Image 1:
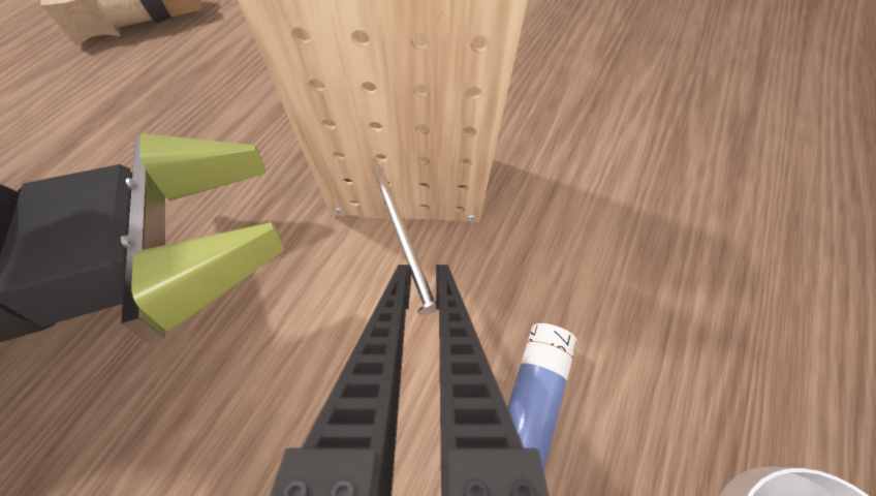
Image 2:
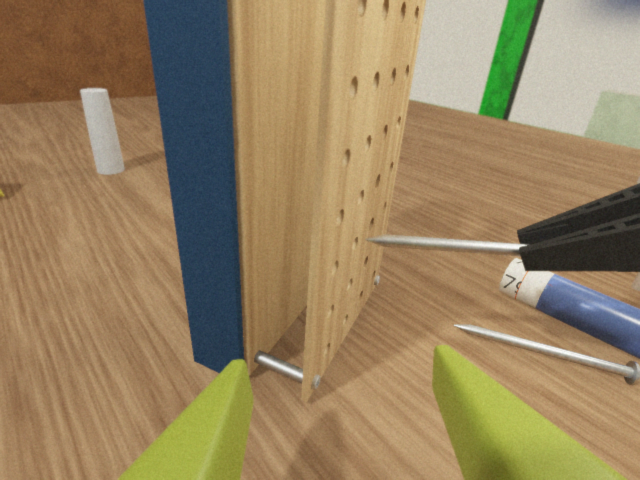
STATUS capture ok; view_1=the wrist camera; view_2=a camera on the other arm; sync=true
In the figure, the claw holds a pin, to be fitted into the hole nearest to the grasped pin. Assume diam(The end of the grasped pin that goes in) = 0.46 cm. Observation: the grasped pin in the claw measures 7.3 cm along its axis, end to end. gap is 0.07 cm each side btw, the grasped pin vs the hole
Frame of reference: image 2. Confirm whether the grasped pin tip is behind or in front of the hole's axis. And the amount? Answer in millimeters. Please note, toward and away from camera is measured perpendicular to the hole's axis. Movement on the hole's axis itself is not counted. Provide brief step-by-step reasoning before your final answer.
Image 2: tip at (365, 239), hole at (355, 244)
Image 1: tip at (373, 158), hole at (381, 158)
Let g be the gap along the axis, d the offset away from image 2's camera, and s the offset downward in image 2
s ≈ -2.8 mm
In image 2 it looks 3.0 mm out along the axis: 0.97 g + 0.25 d = 3.0
In image 1 it looks -3.3 mm across the axis (right is positive): 0.95 d - 0.31 s = -3.3
Solving: g = 4.2 mm, d = -4.4 mm
Final answer: 4.4 mm in front
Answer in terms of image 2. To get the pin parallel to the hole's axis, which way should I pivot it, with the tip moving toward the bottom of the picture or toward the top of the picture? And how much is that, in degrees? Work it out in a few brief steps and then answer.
Tip at (365, 239)
50 mm back along its center line: (501, 248)
If it were straight, that would be at (512, 280)
The difference has a component of 29.8 px toward the top of the picture
At about 2.92 px/mm, that's 29.8 / 2.92 = 10.2 mm
Its rear end leans asin(10.2 / 50) = 12° that way, so its tip points toward the bottom of the picture
Final answer: 12 degrees up
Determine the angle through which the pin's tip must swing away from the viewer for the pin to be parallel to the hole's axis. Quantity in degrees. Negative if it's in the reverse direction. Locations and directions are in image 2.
21
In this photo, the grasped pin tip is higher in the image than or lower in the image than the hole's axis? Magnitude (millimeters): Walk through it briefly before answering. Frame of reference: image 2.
Tip at (365, 239), hole at (355, 244)
Gap along the axis ≈ 4.2 mm
Pushed straight in, it lands at (354, 236)
Its miss has a component of 7.5 px toward the top of the picture
Scale that way ≈ 2.66 px/mm
Offset = 7.5 / 2.66 = 2.8 mm
Final answer: 2.8 mm higher
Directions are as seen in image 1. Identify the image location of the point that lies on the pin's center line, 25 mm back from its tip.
(390, 203)
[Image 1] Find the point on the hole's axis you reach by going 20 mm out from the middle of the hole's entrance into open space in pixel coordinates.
(375, 194)
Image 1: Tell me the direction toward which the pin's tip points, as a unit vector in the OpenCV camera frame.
[-0.35, -0.83, 0.43]
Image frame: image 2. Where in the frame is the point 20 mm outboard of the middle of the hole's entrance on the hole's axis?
(406, 259)
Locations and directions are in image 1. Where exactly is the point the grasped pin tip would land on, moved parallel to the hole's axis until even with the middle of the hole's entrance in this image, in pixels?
(374, 151)
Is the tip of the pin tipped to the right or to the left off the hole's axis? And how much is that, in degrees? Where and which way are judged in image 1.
23 degrees left
